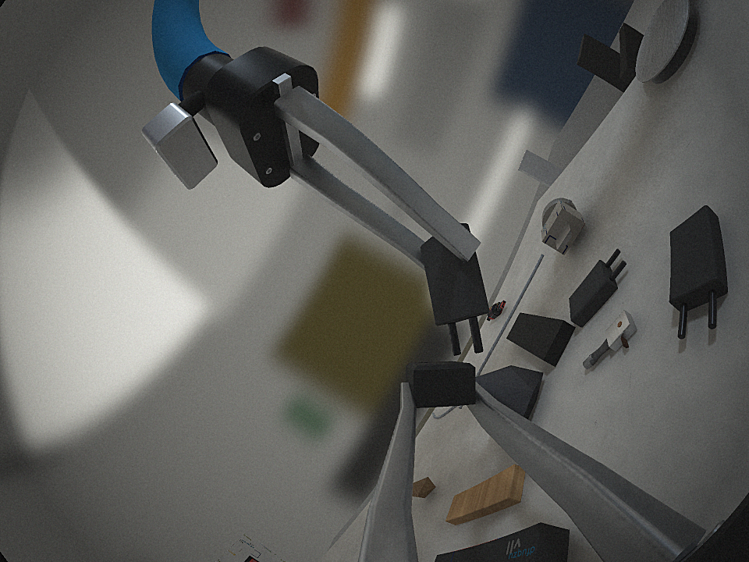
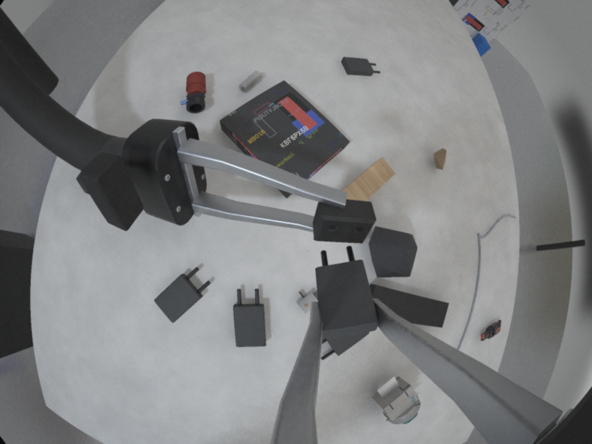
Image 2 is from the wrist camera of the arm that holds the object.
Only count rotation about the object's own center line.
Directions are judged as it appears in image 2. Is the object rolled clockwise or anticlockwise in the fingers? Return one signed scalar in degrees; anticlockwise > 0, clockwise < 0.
12

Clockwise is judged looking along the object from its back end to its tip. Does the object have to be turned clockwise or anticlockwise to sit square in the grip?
clockwise

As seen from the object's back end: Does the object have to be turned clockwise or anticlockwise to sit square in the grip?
clockwise
